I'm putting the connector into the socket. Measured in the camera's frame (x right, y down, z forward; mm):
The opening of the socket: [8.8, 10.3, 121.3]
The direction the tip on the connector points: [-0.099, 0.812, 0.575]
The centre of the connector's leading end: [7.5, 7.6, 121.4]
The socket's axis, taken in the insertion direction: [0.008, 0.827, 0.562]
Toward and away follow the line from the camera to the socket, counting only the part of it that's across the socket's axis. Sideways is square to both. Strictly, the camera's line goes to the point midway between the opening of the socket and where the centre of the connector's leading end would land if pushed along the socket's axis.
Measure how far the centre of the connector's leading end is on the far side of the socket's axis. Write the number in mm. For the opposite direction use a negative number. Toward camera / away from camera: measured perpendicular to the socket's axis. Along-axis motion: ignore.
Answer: 1
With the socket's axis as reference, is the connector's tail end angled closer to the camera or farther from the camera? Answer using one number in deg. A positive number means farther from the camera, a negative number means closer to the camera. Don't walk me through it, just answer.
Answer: -1
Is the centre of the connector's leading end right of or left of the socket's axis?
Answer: Left
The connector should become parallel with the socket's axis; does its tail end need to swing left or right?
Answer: Left
